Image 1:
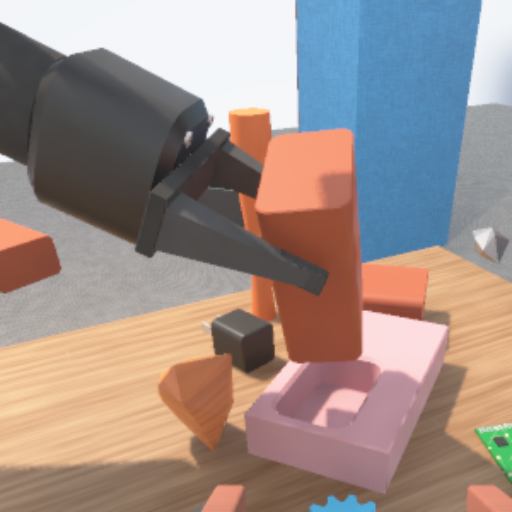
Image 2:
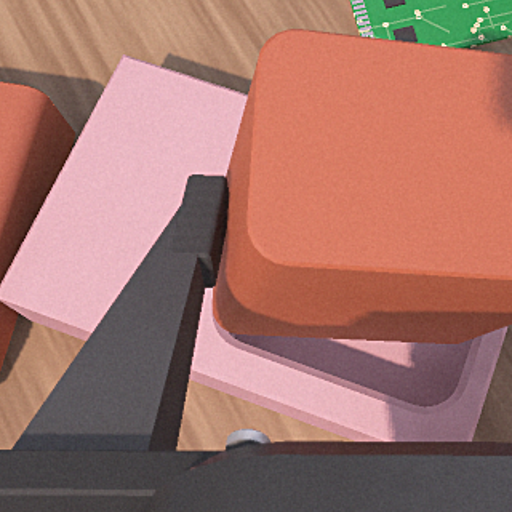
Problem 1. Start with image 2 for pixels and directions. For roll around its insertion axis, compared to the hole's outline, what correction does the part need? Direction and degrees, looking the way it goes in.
Clockwise 19.3°
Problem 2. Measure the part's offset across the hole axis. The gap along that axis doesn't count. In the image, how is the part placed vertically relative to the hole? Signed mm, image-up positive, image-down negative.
-1.9 mm
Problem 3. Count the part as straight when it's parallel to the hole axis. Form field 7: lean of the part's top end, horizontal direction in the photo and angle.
Right, 14.1°
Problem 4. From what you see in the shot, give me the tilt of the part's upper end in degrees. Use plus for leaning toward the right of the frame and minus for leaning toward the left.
14.1°
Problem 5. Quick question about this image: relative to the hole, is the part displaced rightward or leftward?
It's displaced rightward.
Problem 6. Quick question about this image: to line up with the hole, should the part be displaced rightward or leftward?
It should be displaced leftward.
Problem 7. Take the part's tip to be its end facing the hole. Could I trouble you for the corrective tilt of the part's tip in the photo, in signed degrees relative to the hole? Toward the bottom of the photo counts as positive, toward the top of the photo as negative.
+5.4°
